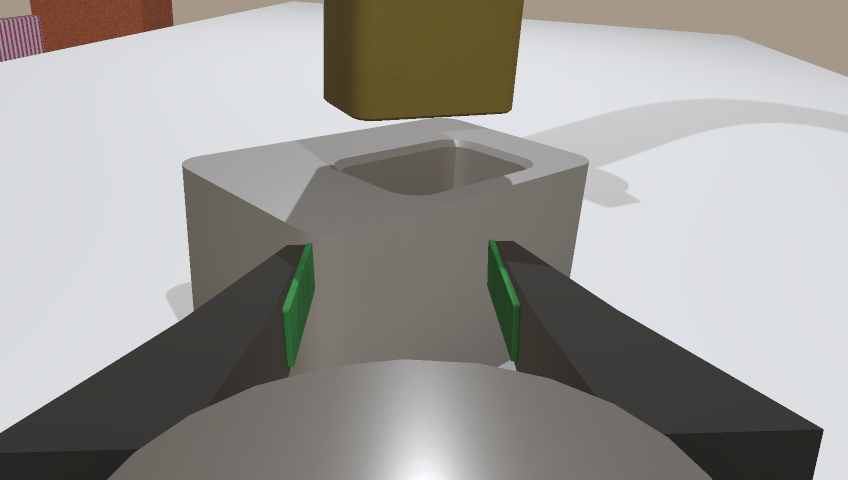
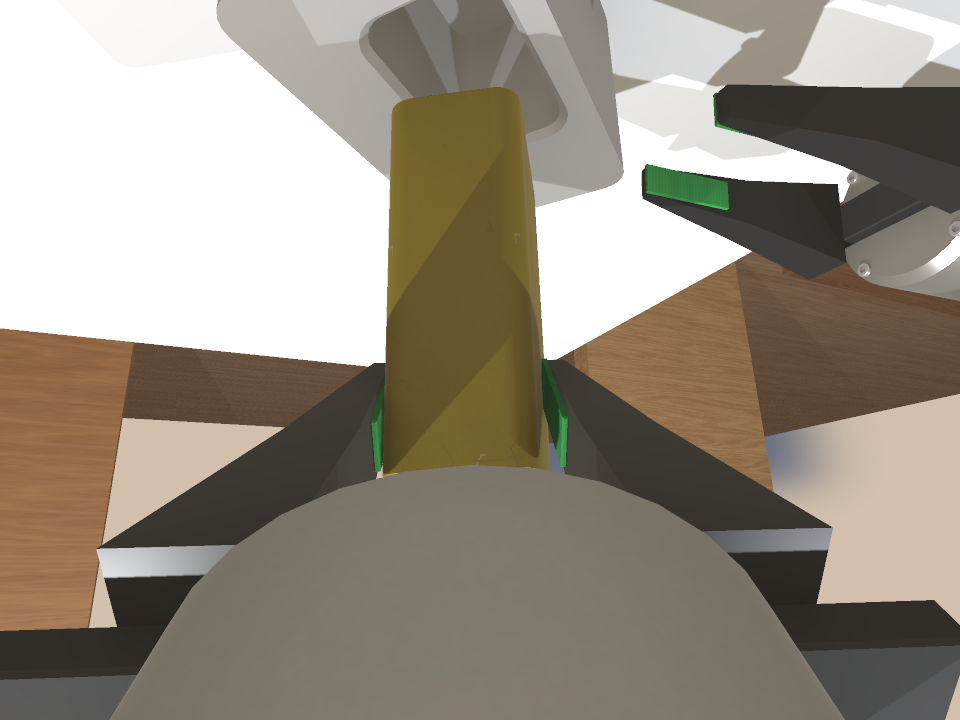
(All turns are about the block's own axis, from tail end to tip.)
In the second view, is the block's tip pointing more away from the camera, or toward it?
Away
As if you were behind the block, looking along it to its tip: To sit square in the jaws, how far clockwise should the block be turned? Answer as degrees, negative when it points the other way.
+10
